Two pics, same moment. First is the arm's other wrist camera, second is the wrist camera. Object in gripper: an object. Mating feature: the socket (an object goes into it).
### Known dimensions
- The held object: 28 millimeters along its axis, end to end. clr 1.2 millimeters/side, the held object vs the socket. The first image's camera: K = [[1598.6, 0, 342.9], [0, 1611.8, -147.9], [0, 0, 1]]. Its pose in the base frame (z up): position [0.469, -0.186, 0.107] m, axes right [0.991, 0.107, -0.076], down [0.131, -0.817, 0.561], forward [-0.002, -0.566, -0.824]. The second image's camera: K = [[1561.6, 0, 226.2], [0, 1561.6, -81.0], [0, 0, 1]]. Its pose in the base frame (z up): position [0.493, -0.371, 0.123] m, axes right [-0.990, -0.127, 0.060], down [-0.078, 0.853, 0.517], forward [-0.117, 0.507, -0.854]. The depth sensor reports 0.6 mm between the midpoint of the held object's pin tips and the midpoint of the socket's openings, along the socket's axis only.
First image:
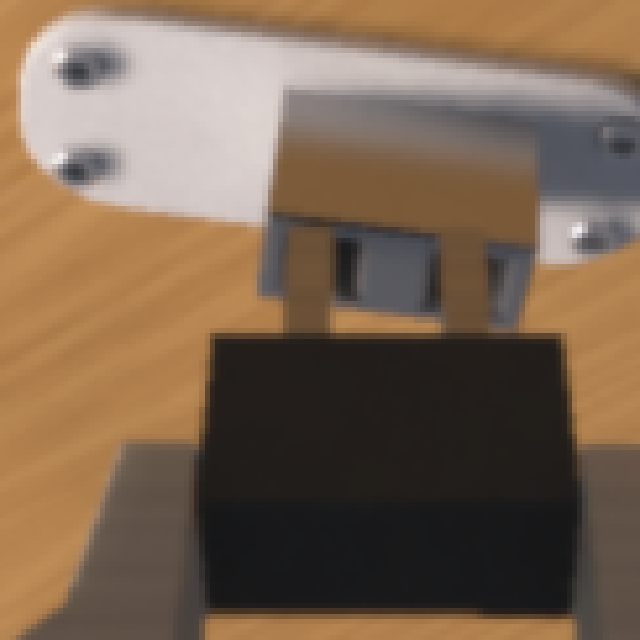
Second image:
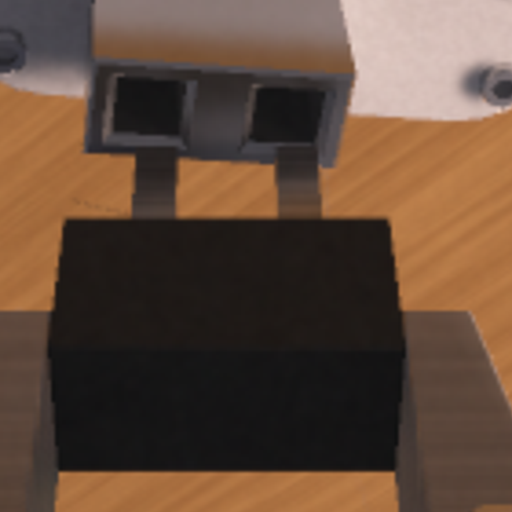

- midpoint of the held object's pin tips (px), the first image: (386, 243)
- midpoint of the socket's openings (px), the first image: (394, 276)
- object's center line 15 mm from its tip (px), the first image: (387, 401)
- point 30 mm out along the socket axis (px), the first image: (372, 627)
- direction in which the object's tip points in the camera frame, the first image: [0.02, -0.56, 0.83]
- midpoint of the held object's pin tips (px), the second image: (226, 162)
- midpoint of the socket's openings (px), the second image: (218, 117)
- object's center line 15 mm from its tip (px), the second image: (226, 286)
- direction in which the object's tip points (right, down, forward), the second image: [0.00, -0.52, 0.86]
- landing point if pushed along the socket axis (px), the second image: (226, 157)
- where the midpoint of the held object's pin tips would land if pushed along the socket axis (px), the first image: (386, 237)

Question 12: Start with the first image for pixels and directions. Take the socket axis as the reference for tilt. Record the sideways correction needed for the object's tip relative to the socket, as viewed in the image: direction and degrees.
Right, 3.4°

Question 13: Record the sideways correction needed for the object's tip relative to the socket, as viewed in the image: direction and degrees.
Right, 3.4°

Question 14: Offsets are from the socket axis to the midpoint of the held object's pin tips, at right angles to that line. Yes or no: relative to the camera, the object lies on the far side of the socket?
No

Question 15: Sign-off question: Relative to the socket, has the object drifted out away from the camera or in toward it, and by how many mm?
In toward the camera, 4 mm

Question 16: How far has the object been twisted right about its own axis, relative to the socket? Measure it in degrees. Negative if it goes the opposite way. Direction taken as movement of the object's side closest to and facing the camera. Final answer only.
-7.3
